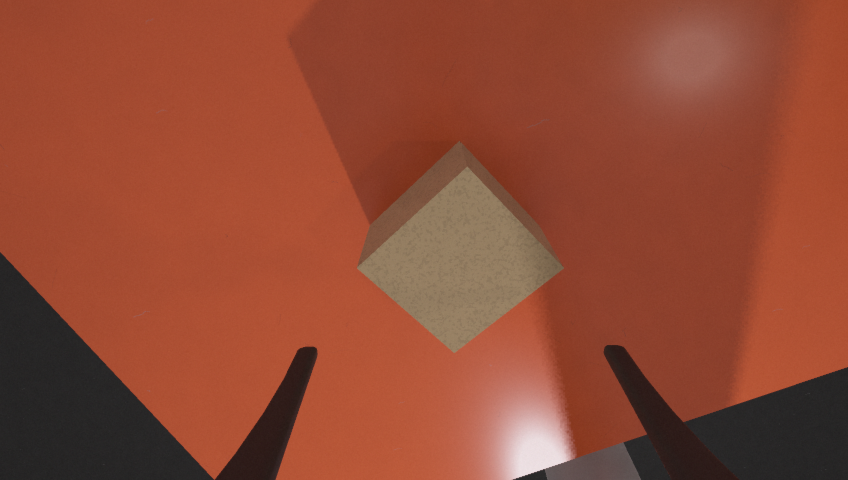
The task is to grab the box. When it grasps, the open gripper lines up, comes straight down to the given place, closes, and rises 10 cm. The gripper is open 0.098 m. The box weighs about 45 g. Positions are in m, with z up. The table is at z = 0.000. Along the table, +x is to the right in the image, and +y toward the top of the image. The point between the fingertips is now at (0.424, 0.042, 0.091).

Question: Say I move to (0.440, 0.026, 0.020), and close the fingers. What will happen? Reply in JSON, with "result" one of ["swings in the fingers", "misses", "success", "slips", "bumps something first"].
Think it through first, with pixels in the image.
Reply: Open fingertips: (382, 288) and (580, 287)
Their height above the table: 0.020 m
Way in: clear.
The fingers overlap it by 0.029 m from their tips.
They meet a corner or a slope.
That's too steep for friction to hold.
Answer: {"result": "slips"}

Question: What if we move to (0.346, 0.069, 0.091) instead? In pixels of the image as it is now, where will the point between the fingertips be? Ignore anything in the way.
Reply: (218, 279)

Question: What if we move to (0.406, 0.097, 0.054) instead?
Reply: (408, 165)
